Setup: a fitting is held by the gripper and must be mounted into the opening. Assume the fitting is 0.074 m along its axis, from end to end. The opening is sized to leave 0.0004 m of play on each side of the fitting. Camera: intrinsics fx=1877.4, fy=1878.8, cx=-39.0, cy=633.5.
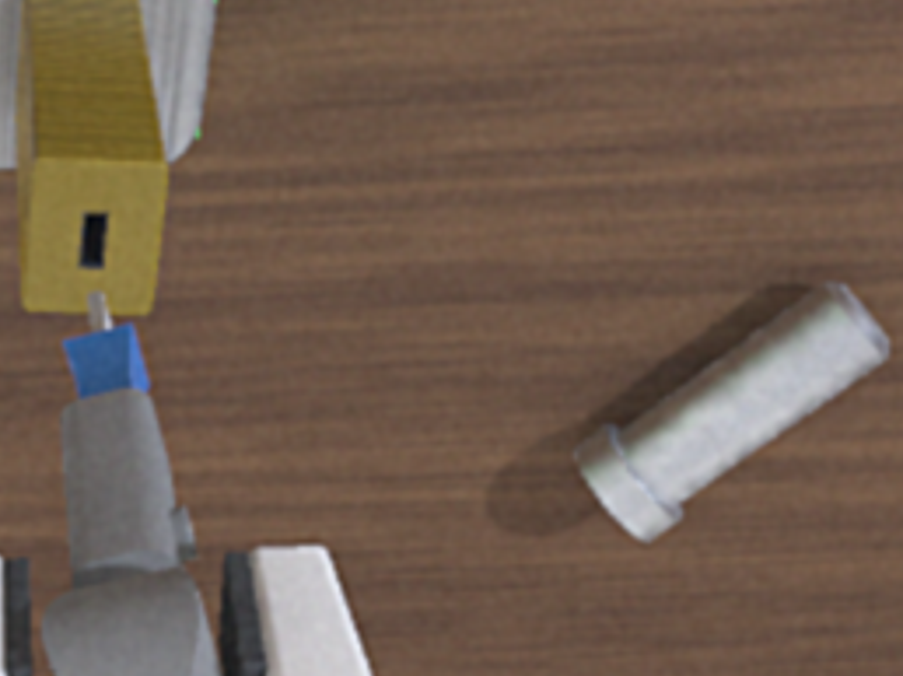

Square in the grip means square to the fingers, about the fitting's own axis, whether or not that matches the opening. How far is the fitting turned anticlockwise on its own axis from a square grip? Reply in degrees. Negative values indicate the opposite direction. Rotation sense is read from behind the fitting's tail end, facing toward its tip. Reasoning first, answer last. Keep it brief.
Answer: Across its tip, its midline runs from [93, 315] to [107, 311]
Square in the fingers, that would run from [93, 313] to [107, 313]
So it's rolled about 14° anticlockwise
=> 14

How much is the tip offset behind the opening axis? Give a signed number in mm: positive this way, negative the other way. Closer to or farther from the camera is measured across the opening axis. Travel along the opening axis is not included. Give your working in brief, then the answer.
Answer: Tip at [100, 313], opening at [93, 240]
Gap along the axis ≈ 14.3 mm
Pushed straight in, it lands at [94, 250]
Its miss has a component of 9.4 px away from the viewer
Scale that way ≈ 7.48 px/mm
Offset = 9.4 / 7.48 = 1.3 mm
=> 1.3

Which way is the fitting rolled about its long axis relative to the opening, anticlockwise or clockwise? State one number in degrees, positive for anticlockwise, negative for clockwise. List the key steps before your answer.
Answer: Across its tip, its midline runs from [93, 315] to [107, 311]
Matched to the opening, that would run from [93, 313] to [107, 313]
So it's rolled about 19° anticlockwise
=> 19

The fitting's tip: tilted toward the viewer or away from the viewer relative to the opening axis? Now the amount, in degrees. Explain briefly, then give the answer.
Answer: If it were straight, the fitting would be seen about 32° from end-on
It's seen about 30° from end-on
Its tail end leans 32 - 30 = 2° toward the viewer, so its tip points away from the viewer
=> Away, 2°

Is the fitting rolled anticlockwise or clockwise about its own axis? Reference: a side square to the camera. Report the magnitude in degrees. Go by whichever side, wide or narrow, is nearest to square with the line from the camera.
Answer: Anticlockwise, 8°

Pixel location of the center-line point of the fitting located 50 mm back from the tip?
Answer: [131, 587]

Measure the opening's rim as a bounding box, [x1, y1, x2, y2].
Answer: [80, 214, 106, 266]

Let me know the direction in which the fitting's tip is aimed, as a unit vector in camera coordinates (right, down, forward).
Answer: [0.00, -0.64, 0.77]

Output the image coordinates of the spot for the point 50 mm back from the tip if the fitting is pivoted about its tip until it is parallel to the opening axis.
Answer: [127, 597]

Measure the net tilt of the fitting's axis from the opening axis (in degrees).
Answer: 1°
